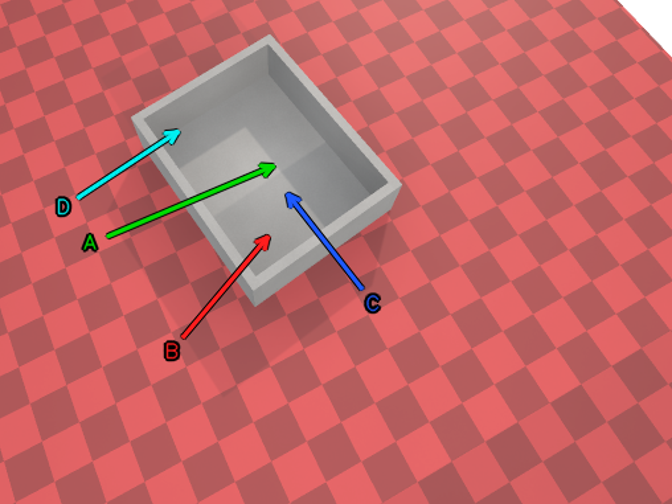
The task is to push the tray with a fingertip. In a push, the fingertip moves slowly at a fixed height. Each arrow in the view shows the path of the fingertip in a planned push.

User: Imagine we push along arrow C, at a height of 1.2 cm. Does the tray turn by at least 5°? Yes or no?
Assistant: No
